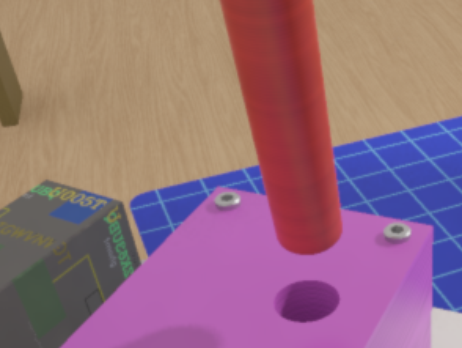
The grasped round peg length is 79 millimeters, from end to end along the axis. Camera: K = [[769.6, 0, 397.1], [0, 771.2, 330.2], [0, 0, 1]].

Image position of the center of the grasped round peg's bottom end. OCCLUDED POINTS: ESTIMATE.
(310,233)
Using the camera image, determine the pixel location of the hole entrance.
(306,300)
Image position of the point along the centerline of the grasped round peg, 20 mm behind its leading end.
(292,141)
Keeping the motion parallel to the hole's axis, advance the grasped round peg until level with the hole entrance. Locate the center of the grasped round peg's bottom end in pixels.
(317,297)
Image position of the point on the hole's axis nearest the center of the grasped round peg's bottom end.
(298,236)
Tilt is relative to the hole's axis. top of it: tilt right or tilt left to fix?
right
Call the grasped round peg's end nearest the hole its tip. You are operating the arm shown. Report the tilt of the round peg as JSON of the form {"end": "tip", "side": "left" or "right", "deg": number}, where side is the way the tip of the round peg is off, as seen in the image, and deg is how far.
{"end": "tip", "side": "right", "deg": 3}
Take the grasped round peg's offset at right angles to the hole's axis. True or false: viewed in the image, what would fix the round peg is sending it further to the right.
False
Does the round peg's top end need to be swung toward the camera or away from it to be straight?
The top end needs to be swung away from the camera.
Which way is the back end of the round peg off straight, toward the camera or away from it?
Toward the camera, by 14°.
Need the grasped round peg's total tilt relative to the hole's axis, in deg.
14
